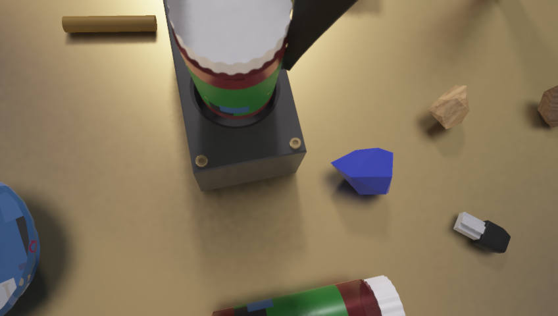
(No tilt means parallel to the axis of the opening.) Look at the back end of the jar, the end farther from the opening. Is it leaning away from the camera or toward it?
Toward it
